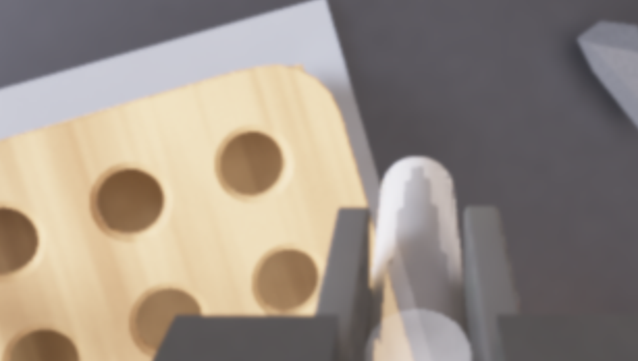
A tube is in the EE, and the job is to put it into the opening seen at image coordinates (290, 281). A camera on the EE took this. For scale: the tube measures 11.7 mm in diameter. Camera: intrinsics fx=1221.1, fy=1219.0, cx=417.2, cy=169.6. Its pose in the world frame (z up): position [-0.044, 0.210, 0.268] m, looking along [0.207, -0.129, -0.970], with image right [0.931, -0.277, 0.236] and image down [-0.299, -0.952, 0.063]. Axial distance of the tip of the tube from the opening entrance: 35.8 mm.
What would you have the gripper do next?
Tilt the tube's tail end 13.4° right and 11.0° up in the image, pivoting on its tip. Shift the tube 16.2 mm left and 20.0 mm down in the image. Then guide it straight in.
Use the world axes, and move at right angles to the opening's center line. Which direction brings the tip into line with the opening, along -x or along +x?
-x
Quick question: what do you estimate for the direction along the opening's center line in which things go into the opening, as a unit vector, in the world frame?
[0.00, 0.00, -1.00]
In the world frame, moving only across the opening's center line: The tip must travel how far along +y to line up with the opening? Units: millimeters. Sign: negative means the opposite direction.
-14.5
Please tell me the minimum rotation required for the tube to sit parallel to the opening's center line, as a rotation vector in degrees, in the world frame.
[-7, 16, 0]
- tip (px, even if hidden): (417, 190)
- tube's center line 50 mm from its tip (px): (417, 299)
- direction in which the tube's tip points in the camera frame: [0.00, -0.25, 0.97]
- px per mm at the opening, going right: 5.2
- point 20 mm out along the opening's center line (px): (306, 299)
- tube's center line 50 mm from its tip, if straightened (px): (513, 222)
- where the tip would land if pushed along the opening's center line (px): (373, 175)
